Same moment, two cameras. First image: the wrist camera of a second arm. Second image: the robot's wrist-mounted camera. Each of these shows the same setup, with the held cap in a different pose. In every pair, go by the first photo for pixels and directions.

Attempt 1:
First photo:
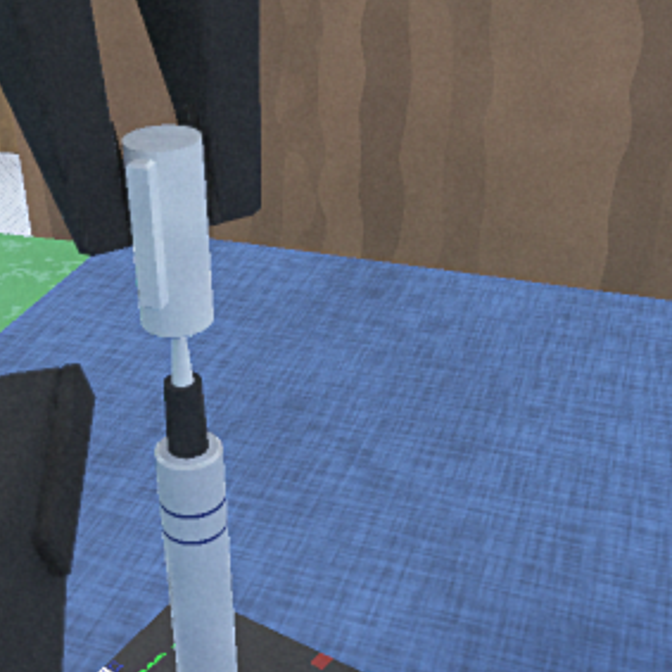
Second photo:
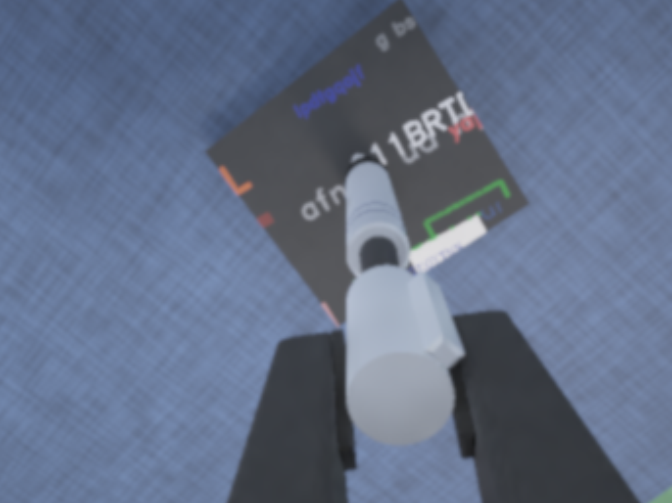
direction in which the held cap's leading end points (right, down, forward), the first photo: [0.04, 0.87, 0.49]

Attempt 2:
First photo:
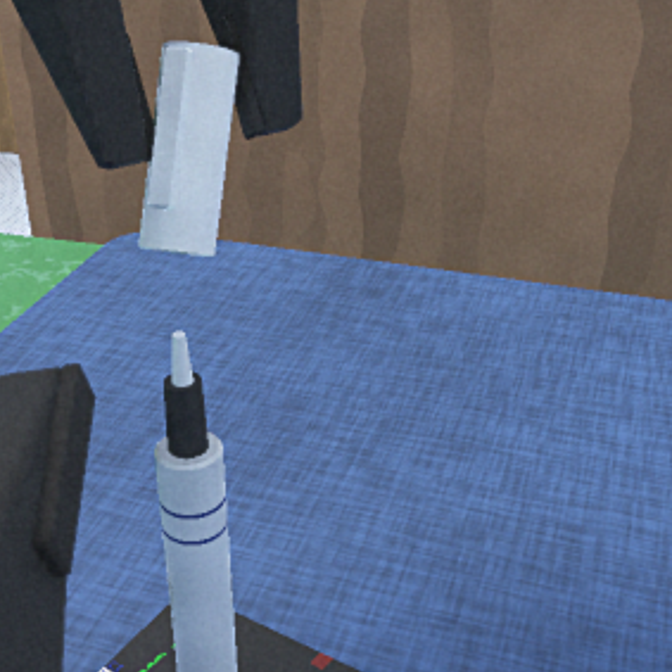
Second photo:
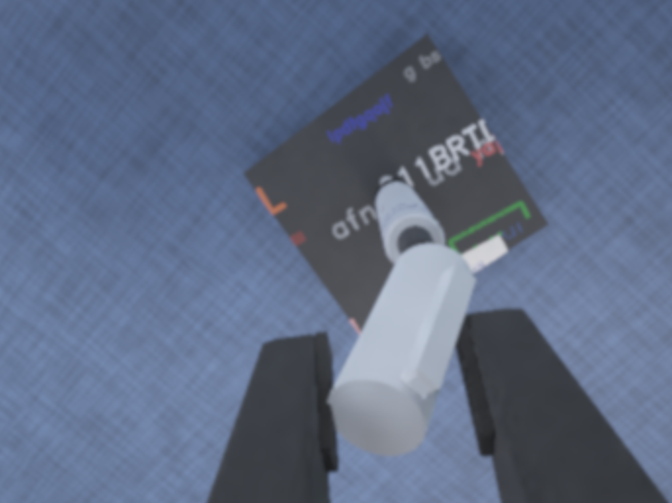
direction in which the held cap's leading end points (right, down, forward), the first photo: [-0.13, 0.99, 0.08]

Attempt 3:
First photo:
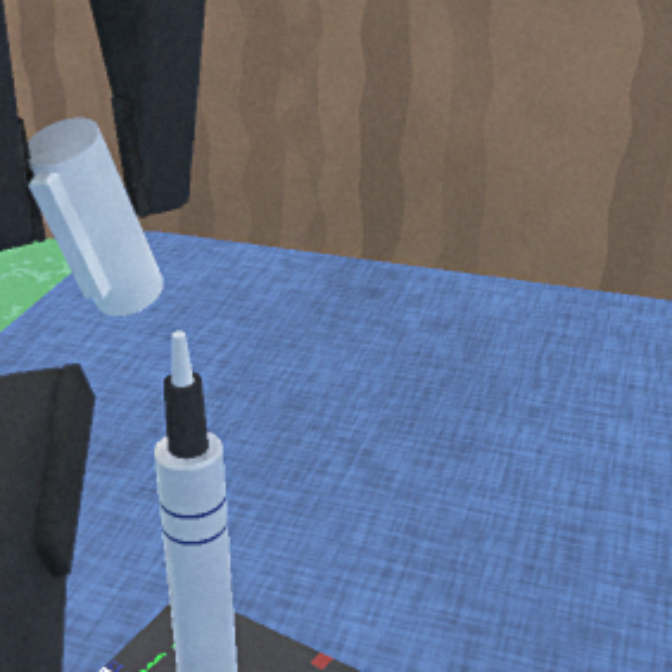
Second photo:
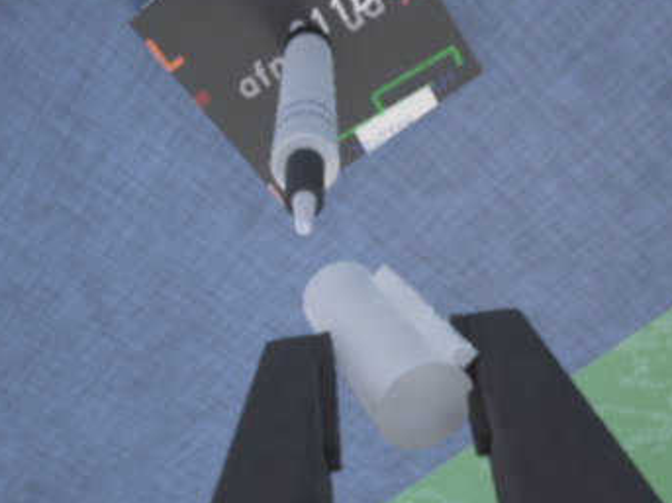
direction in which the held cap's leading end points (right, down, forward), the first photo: [0.25, 0.70, 0.67]

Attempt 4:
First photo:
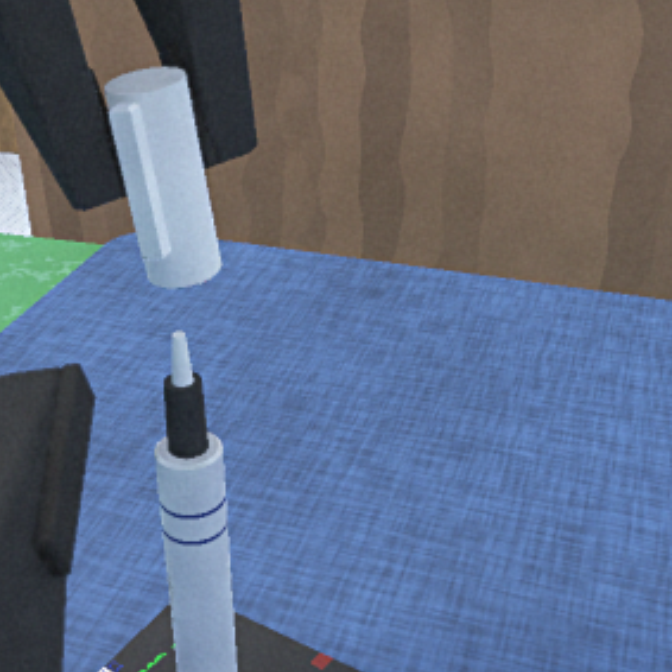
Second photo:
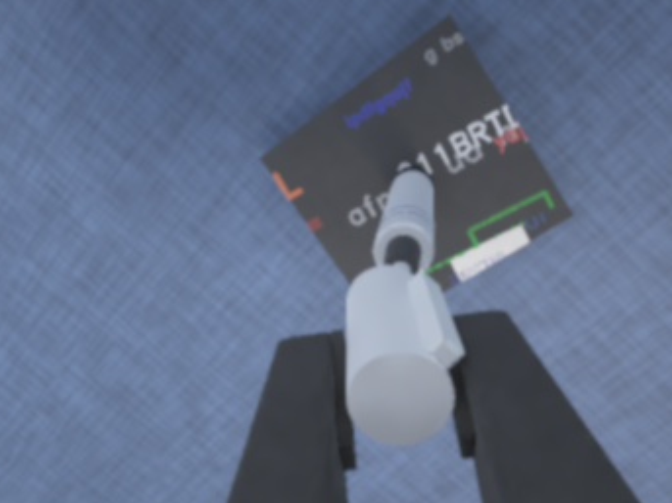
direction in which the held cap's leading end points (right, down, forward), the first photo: [0.15, 0.85, 0.50]

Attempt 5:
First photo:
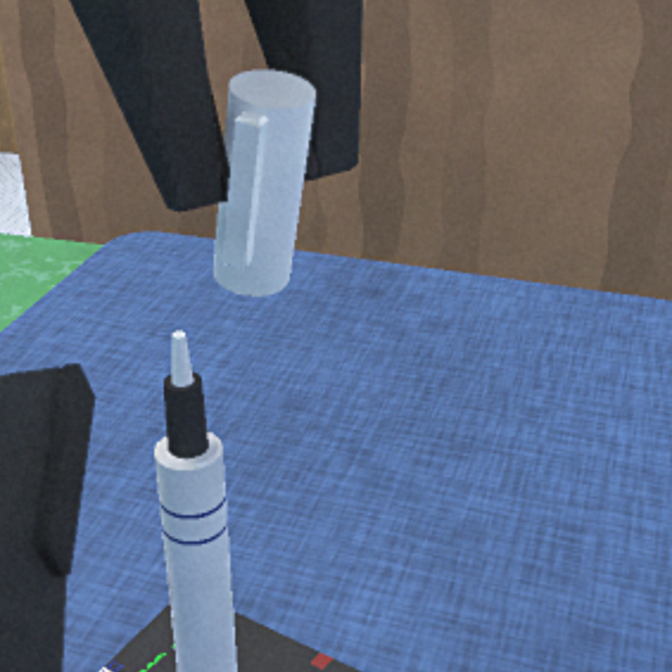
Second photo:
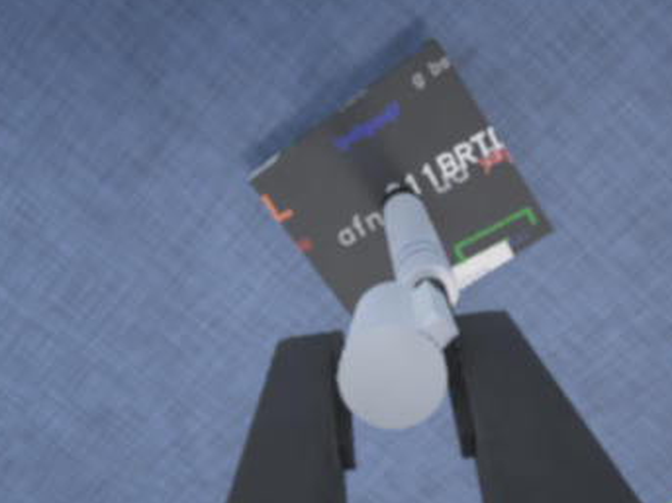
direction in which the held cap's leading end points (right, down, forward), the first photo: [-0.10, 0.79, 0.61]

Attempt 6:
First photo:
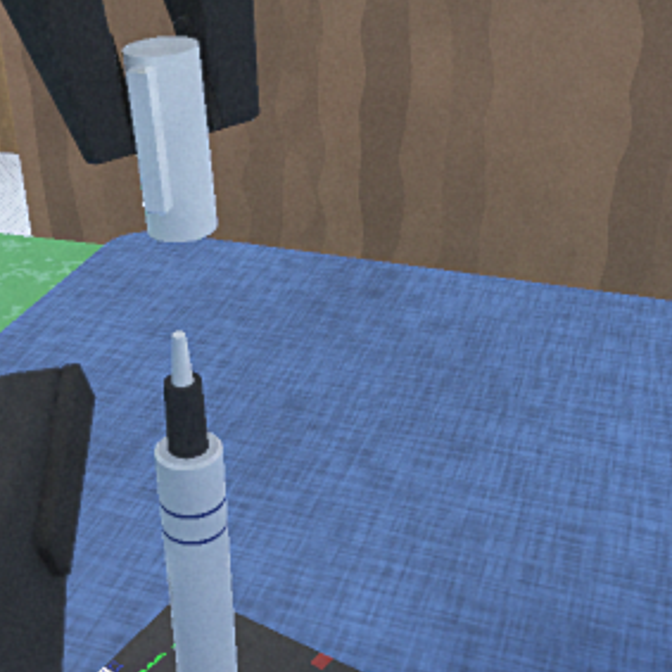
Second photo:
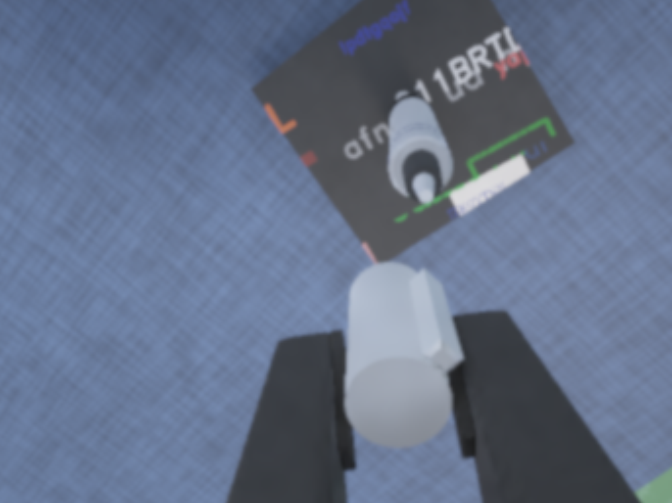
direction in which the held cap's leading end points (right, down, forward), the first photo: [0.08, 0.87, 0.49]
